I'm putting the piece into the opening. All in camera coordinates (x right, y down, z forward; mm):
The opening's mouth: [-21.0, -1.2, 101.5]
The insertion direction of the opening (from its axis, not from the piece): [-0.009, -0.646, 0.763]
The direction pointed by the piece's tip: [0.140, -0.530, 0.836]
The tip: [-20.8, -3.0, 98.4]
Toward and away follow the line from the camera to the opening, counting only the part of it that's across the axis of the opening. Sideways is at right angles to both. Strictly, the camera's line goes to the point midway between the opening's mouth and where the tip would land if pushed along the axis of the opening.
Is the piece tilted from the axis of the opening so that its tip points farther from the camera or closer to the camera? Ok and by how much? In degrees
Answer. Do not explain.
Farther, 5 deg

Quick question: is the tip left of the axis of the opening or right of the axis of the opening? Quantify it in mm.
Left, 1 mm

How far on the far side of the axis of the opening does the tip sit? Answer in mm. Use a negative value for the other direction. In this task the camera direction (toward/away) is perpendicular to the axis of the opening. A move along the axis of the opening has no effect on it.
-3

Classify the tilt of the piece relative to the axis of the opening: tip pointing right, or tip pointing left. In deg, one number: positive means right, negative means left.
11
